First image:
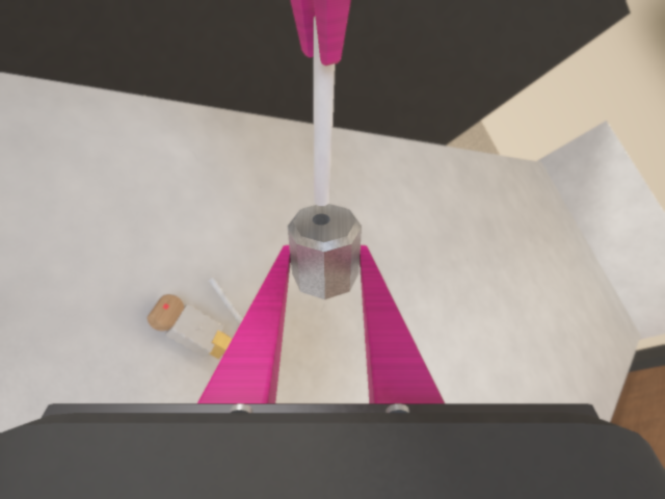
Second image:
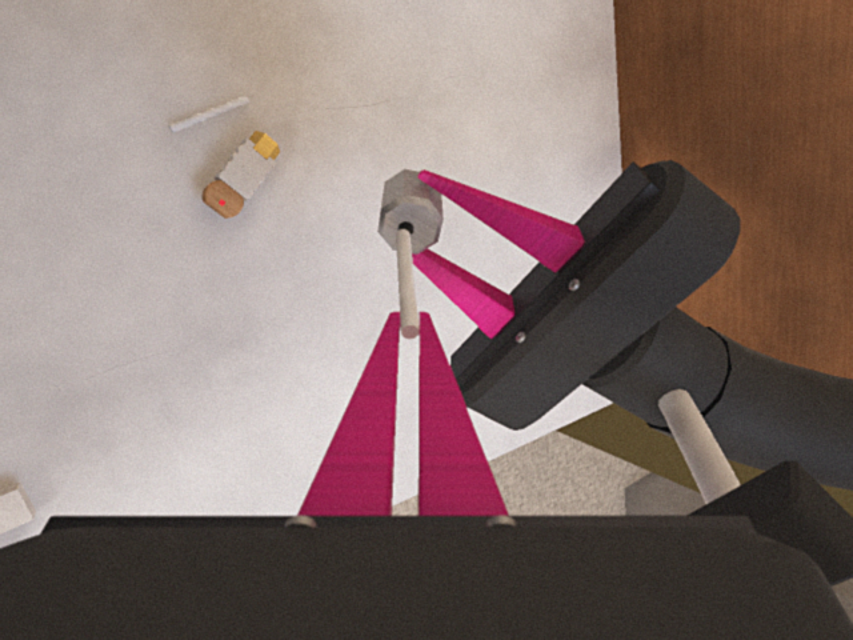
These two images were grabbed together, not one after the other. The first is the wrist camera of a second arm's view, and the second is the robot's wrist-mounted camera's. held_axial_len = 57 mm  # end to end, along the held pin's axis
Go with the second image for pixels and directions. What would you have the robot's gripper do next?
Swing the held pin's rear end 4 degrees left, pivoting on its tip. Shift the held pin 1.0 mm right and 0.9 mm away from the camera. Then guide it straight in.
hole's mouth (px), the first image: (321, 219)
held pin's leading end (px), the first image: (321, 200)
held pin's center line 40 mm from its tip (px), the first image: (323, 86)
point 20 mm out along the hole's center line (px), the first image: (319, 170)
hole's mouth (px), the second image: (405, 228)
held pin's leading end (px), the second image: (402, 235)
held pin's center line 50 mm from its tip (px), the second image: (409, 318)
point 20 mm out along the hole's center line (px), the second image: (404, 255)
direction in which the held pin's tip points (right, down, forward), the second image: [-0.07, -0.62, 0.78]
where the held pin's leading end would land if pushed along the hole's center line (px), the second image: (403, 226)
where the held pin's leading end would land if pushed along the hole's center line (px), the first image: (321, 217)
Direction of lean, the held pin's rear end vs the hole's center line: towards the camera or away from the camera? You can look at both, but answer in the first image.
towards
